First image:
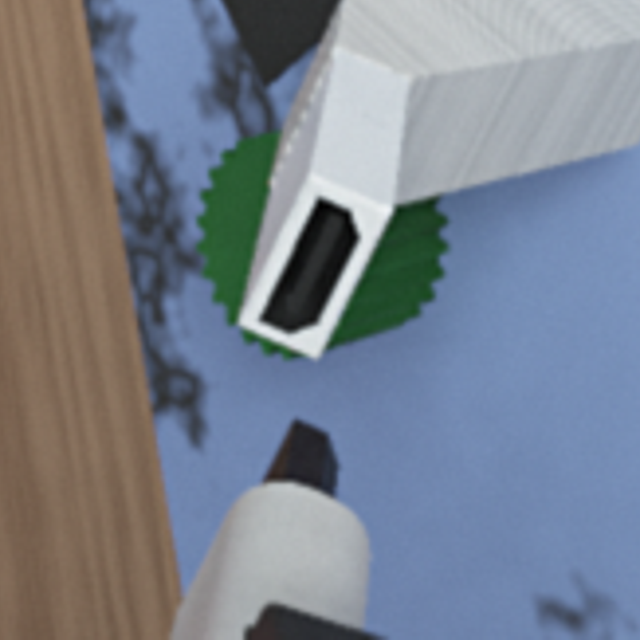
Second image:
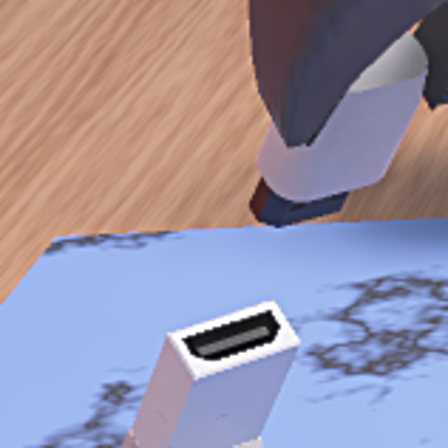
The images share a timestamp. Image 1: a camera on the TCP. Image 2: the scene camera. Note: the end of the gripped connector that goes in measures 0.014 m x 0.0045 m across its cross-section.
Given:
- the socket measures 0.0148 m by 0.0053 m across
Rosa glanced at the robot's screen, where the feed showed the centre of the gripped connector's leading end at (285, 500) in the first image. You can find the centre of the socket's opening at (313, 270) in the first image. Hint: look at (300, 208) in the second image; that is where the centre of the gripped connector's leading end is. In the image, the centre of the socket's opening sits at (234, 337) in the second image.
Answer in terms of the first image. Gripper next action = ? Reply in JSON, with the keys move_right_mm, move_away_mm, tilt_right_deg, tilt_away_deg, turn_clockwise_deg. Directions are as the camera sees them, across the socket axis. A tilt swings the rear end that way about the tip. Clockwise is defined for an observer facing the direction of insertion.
{"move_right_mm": -1.2, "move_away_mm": 0.9, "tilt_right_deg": -1, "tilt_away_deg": 2, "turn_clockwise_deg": -1}
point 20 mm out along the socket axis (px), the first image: (285, 413)
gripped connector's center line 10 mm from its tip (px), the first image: (269, 596)
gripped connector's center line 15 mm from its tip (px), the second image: (334, 136)
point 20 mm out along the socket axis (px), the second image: (269, 253)
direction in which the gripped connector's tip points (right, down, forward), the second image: [-0.25, 0.55, 0.80]
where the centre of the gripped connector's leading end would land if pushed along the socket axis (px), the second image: (245, 340)
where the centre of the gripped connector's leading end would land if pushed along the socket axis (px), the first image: (327, 264)
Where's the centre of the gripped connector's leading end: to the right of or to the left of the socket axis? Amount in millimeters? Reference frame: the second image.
1 mm right
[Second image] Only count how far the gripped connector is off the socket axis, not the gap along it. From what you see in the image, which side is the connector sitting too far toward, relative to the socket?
The right
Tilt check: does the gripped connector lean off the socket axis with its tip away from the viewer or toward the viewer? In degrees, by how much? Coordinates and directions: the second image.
2° toward
